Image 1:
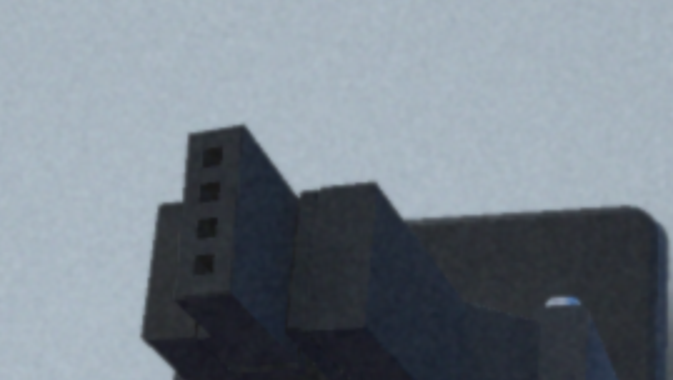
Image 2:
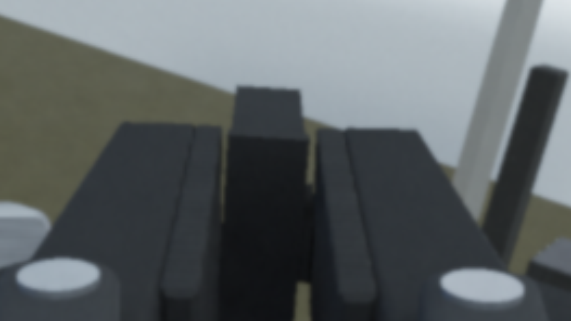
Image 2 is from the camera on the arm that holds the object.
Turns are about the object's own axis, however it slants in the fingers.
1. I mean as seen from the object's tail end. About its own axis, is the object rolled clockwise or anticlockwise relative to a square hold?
Clockwise

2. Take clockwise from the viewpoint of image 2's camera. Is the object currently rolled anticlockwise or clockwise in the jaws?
Clockwise
